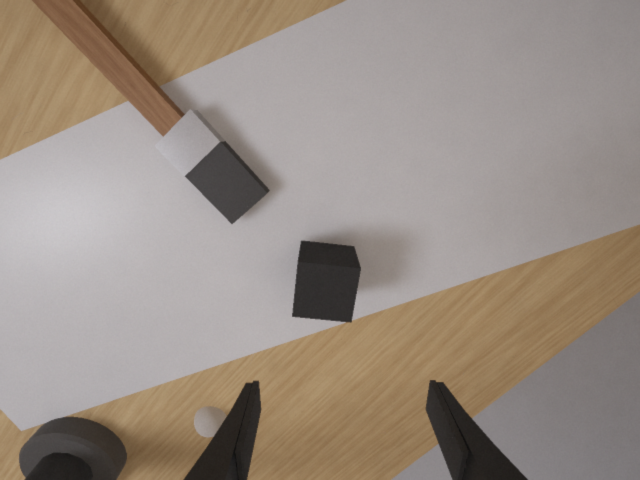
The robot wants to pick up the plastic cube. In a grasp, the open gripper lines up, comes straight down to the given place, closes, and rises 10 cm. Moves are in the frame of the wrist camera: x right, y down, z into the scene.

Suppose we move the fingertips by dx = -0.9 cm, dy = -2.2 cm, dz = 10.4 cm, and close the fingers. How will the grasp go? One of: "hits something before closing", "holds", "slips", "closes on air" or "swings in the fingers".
holds

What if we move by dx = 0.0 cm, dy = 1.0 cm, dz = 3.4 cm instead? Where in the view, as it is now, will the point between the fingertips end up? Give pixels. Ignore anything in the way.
(338, 382)

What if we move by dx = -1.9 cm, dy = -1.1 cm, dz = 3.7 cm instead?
(300, 336)
